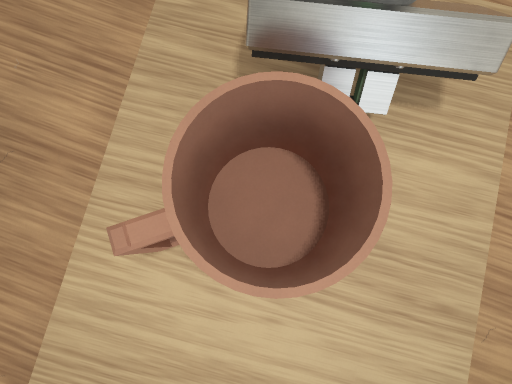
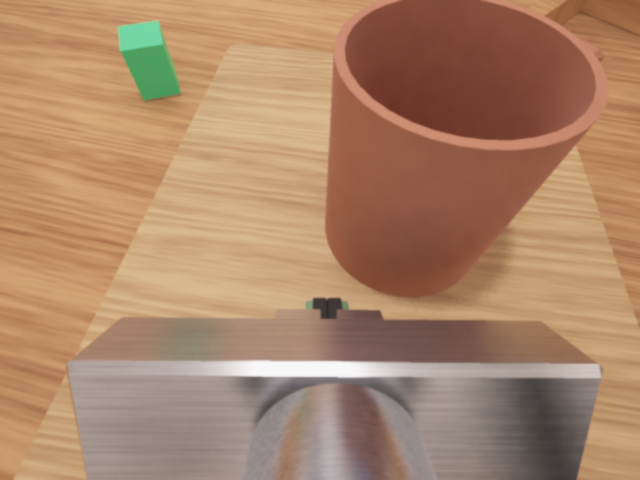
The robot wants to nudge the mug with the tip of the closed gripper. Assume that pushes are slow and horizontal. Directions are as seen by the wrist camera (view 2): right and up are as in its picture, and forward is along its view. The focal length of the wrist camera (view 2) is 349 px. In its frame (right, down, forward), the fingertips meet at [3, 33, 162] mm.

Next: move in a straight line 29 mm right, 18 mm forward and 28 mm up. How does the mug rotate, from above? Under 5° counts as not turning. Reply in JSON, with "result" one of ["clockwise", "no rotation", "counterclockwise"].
{"result": "no rotation"}

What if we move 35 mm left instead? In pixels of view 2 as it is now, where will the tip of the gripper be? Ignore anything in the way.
[252, 311]

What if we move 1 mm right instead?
[327, 311]

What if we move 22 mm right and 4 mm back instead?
[374, 312]

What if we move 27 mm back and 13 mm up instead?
[328, 291]
